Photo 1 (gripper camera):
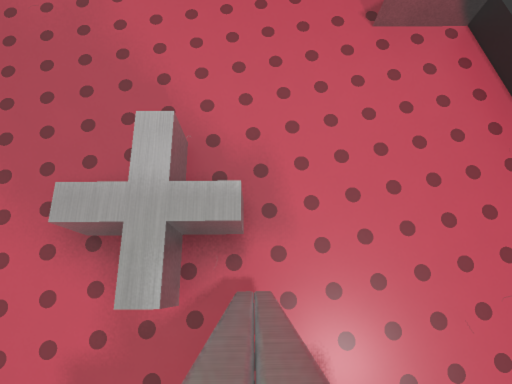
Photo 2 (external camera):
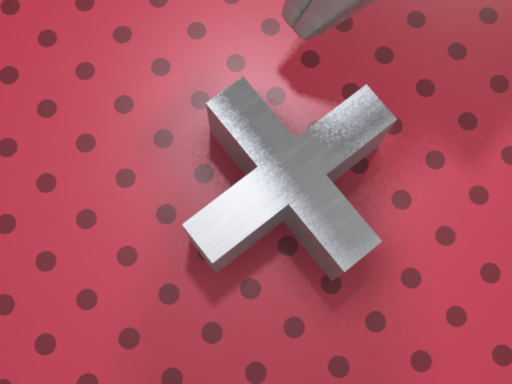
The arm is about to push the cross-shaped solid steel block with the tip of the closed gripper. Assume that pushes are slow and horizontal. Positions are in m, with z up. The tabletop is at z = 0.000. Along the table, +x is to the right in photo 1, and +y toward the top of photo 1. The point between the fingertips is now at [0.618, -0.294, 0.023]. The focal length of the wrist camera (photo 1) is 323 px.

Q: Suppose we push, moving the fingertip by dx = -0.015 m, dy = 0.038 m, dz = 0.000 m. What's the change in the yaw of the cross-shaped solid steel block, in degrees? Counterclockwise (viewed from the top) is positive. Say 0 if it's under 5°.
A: 17

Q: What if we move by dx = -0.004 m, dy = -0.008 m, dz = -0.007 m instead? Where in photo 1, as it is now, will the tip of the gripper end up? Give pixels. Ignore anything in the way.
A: [244, 324]

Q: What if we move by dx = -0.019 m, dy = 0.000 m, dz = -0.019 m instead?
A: [209, 298]

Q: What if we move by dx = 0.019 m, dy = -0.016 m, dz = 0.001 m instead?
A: [307, 350]

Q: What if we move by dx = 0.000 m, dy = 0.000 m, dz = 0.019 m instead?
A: [254, 302]
